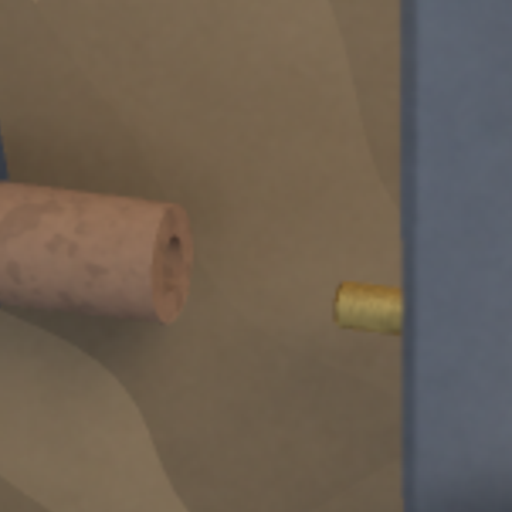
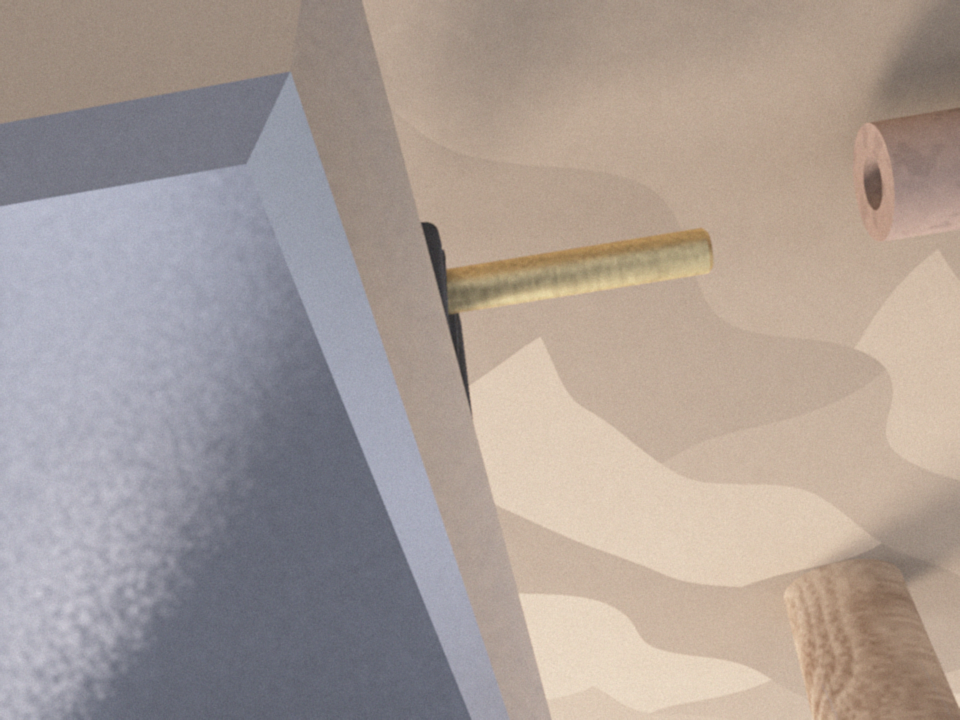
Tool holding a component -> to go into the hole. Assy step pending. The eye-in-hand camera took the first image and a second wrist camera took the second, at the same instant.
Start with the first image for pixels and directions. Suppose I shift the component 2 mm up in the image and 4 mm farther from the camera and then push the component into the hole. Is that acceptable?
Yes. It's already straight, so go ahead.
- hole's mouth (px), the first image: (172, 264)
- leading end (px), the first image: (338, 303)
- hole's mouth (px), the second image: (872, 182)
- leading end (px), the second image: (709, 249)
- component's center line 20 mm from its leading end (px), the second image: (470, 288)
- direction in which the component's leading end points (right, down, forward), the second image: [0.99, -0.15, -0.08]
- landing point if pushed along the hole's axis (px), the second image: (887, 221)
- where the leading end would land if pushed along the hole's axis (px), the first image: (155, 281)
